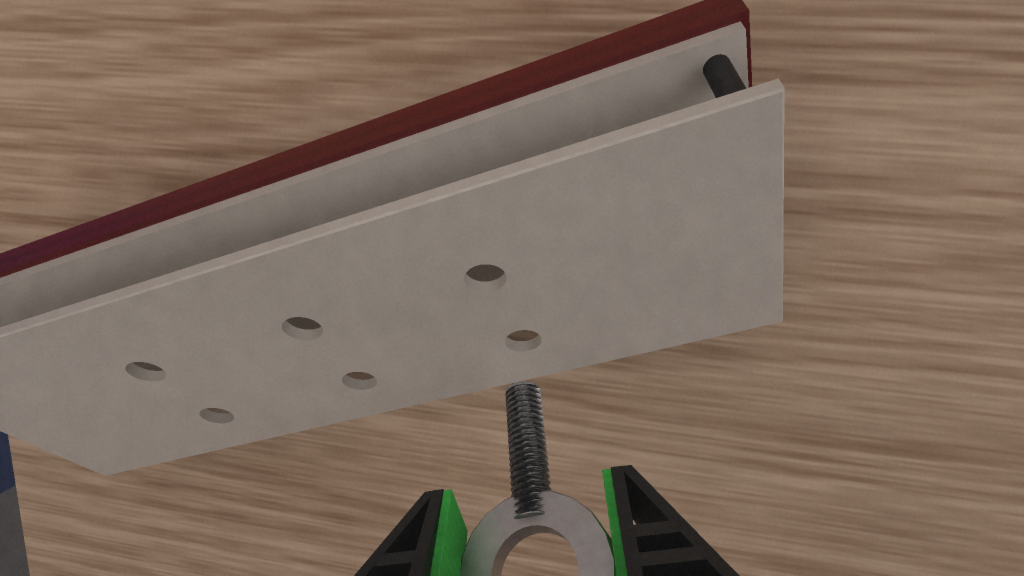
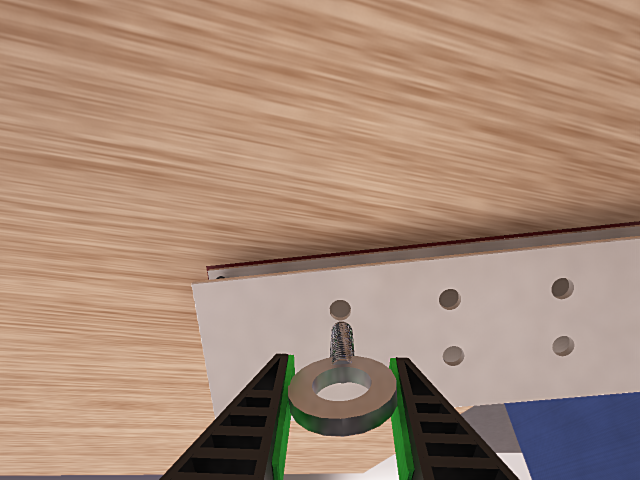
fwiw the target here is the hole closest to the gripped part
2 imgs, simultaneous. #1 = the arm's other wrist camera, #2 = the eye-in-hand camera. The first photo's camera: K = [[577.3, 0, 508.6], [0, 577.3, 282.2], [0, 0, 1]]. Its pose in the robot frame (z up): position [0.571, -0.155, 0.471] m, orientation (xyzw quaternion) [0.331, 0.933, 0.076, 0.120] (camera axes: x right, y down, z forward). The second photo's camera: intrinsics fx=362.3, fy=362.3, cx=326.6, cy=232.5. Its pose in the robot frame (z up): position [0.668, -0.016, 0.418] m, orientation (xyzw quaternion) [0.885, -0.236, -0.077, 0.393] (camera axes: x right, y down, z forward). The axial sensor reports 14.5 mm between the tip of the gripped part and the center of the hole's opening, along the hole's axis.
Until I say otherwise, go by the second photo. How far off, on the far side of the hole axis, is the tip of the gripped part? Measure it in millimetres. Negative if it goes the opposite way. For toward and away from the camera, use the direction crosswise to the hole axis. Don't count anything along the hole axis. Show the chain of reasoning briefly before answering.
The second photo: tip at x=342, y=331, hole at x=340, y=310
The first photo: tip at x=522, y=390, hole at x=523, y=341
Let g be the gap along the axis, d the offset away from the second photo's camera, and s the offset to the right in the second photo
s ≈ 0.4 mm
In the second photo it looks 7.5 mm out along the axis: 0.36 g + 0.93 d = 7.5
In the first photo it looks 10.6 mm out along the axis: 0.82 g - 0.56 d + 0.12 s = 10.6
Solving: g = 14.5 mm, d = 2.4 mm
So: 2.4
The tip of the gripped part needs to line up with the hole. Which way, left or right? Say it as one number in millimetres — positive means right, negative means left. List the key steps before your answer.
Tip at x=342, y=331, hole at x=340, y=310
Gap along the axis ≈ 14.5 mm
Pushed straight in, it lands at x=341, y=315
Its miss has a component of 1.0 px right
Scale that way ≈ 2.46 px/mm
Offset = 1.0 / 2.46 = 0.4 mm
So: -0.4
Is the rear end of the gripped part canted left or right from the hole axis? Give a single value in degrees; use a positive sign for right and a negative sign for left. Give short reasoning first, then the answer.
Tip at x=342, y=331
50 mm back along its center line: x=342, y=423
If it were straight, that would be at x=345, y=423
The difference has a component of 2.5 px left
At about 4.32 px/mm, that's 2.5 / 4.32 = 0.6 mm
Its rear end leans asin(0.6 / 50) = 1° that way, so its tip points right
So: -1
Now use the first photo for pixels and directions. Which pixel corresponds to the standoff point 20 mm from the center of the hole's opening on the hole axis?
x=528, y=417
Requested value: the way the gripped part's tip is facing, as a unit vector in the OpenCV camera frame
[-0.06, -0.75, 0.65]
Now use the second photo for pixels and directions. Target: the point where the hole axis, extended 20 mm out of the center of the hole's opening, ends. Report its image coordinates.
x=340, y=331
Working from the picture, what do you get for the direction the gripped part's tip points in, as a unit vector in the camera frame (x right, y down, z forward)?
[0.04, -0.16, 0.99]
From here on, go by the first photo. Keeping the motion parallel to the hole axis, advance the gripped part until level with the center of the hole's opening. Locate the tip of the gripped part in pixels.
x=519, y=335
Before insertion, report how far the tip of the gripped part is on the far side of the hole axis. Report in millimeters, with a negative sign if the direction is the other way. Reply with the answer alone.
-2.3
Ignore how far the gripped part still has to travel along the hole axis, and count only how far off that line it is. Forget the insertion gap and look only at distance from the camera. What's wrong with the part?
Too close to the camera.
